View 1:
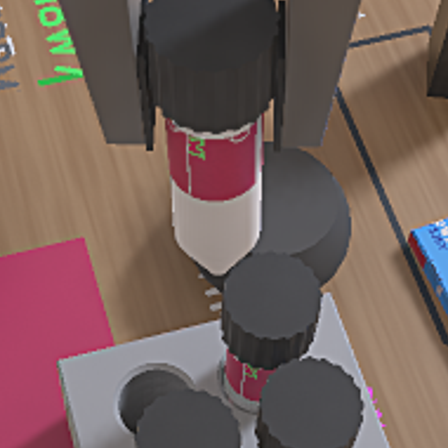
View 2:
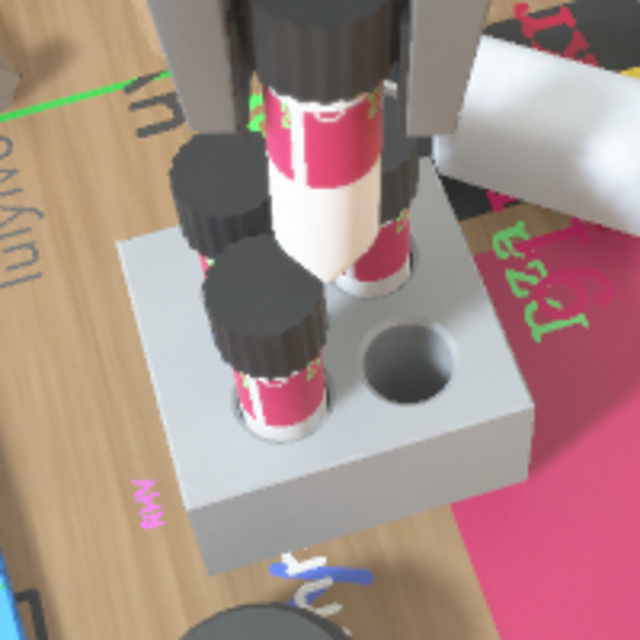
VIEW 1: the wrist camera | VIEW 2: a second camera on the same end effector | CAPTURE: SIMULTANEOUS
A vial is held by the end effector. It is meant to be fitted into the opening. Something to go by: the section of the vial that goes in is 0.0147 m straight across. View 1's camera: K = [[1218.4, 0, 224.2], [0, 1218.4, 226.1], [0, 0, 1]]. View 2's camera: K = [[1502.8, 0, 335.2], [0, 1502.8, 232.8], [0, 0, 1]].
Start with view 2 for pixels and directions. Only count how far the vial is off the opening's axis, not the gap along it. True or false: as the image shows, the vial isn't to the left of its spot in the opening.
False
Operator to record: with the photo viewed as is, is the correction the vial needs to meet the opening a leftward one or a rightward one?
Rightward
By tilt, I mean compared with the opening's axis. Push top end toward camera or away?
away
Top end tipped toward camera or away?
toward
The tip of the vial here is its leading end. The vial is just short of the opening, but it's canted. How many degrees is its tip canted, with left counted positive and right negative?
+2.7°
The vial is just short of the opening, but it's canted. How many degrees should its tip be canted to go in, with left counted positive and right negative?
-2.7°
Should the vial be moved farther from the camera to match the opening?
Yes
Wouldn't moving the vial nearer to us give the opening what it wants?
No
